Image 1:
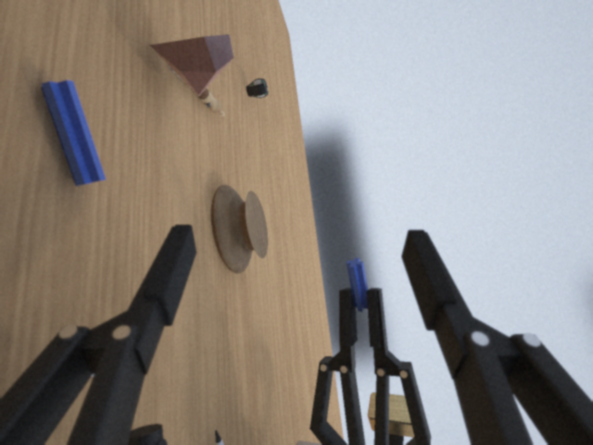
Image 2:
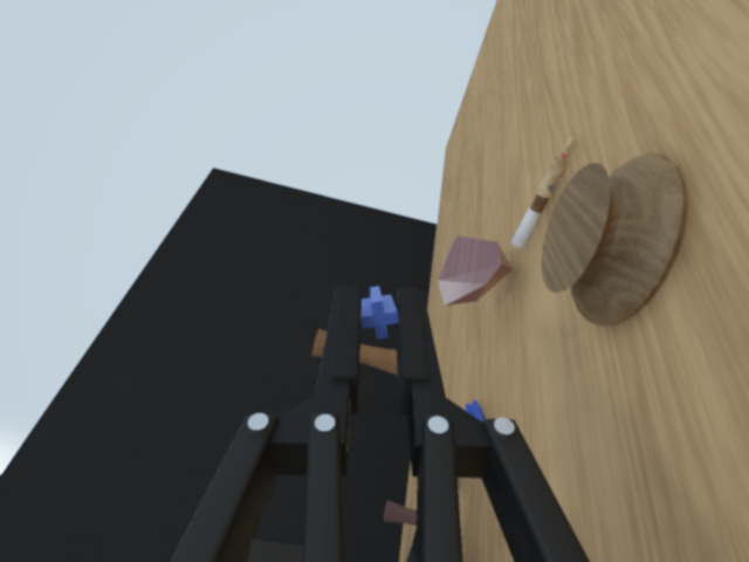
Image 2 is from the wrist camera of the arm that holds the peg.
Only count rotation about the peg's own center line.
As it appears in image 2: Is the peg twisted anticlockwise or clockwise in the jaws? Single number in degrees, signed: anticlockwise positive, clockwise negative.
10.1
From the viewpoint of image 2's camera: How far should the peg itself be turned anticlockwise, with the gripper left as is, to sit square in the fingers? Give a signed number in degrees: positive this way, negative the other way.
-10.1
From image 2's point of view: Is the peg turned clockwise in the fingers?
no
